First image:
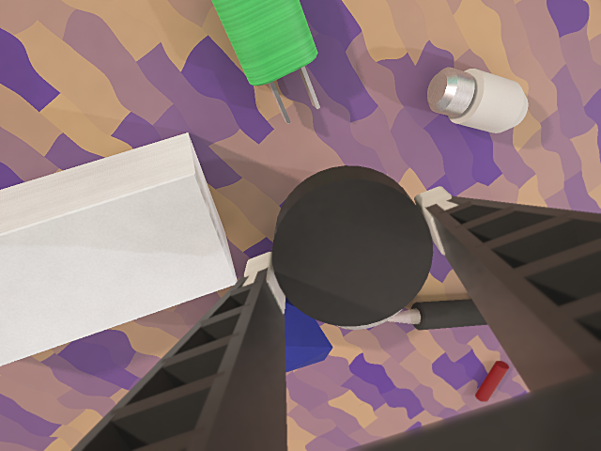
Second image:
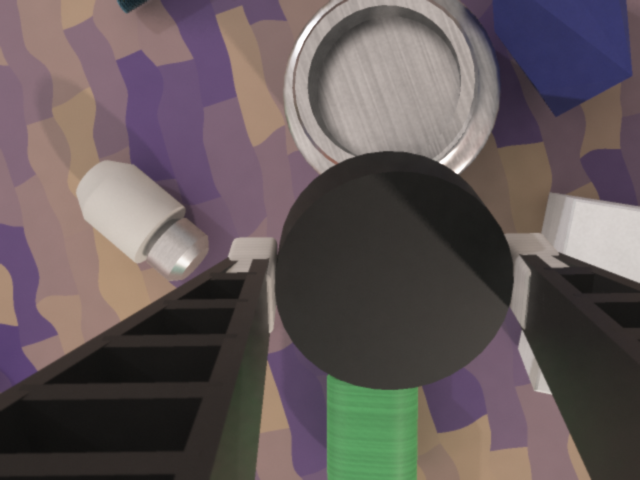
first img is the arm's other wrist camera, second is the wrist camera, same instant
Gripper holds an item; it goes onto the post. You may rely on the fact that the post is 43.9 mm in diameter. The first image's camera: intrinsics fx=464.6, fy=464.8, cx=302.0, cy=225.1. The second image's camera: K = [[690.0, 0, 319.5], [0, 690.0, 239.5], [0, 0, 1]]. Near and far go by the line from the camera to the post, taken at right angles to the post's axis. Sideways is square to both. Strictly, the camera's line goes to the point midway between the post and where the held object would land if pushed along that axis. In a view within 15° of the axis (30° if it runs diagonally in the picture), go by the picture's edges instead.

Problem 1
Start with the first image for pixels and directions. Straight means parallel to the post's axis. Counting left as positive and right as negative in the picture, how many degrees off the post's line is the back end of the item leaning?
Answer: 8.0°
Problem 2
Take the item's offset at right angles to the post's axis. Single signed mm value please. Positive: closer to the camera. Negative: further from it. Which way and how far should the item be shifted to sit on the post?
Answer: -38.6
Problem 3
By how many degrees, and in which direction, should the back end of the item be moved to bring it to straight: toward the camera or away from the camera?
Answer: 16.0°, away from the camera
